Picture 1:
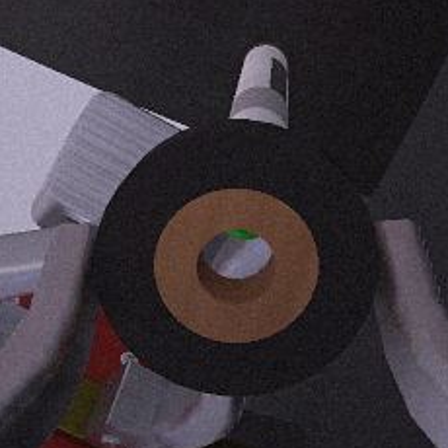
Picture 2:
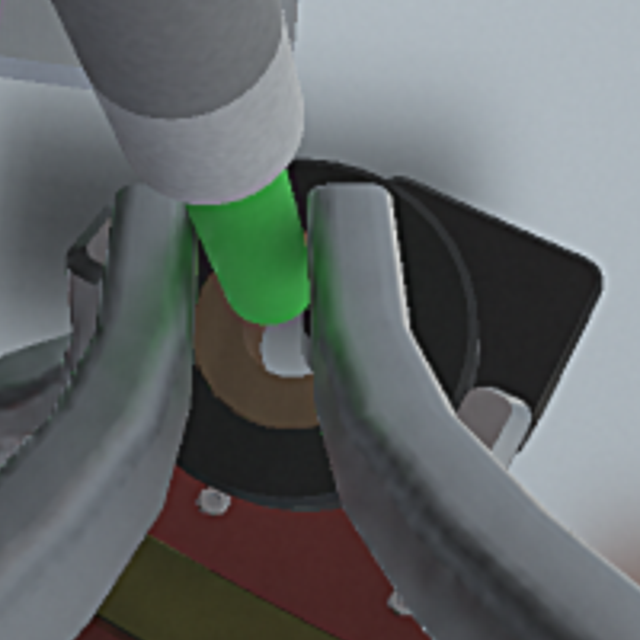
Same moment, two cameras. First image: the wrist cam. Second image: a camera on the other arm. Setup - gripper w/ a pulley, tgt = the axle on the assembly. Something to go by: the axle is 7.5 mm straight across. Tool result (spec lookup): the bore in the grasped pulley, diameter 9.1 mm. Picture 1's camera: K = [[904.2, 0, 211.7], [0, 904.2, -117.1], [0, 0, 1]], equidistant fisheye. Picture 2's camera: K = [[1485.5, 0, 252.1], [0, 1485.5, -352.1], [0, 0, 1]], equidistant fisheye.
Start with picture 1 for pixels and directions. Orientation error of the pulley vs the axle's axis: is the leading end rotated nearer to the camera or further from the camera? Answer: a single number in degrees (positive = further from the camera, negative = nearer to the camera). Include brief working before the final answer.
Leading end at [236, 244]
10 mm back along its center line: [236, 264]
If it were straight, that would be at [232, 275]
The difference has a component of 10.5 px nearer to the camera
At about 7.74 px/mm, that's 10.5 / 7.74 = 1.4 mm
Its back end leans asin(1.4 / 10) = 8° that way, so its leading end points further from the camera
Answer: 8

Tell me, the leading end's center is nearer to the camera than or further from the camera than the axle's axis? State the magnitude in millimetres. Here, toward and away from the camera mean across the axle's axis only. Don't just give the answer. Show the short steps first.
Leading end at [236, 244], axle at [245, 219]
Gap along the axis ≈ 10.5 mm
Pushed straight on, it lands at [240, 218]
Its miss has a component of 0.6 px nearer to the camera
Scale that way ≈ 6.72 px/mm
Offset = 0.6 / 6.72 = 0.1 mm
Answer: Nearer, 0.1 mm

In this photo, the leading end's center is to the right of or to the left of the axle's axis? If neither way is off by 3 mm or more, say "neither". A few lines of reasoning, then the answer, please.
Leading end at [236, 244], axle at [245, 219]
Gap along the axis ≈ 10.5 mm
Pushed straight on, it lands at [240, 218]
Its miss has a component of 4.8 px to the left
Scale that way ≈ 7.28 px/mm
Offset = 4.8 / 7.28 = 0.7 mm
Answer: neither

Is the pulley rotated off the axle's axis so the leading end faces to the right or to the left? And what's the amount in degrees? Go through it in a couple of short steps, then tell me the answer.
Leading end at [236, 244]
10 mm back along its center line: [236, 264]
If it were straight, that would be at [232, 275]
The difference has a component of 2.5 px to the right
At about 8.65 px/mm, that's 2.5 / 8.65 = 0.3 mm
Its back end leans asin(0.3 / 10) = 2° that way, so its leading end points to the left
Answer: Left, 2°
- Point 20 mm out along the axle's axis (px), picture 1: [238, 275]
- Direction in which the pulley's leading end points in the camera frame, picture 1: [0.03, 0.16, 0.99]
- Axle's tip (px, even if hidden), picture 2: [272, 289]
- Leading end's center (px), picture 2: [293, 327]
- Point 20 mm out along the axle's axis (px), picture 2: [296, 355]
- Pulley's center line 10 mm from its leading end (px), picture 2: [306, 344]
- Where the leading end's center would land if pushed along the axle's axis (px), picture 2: [279, 290]
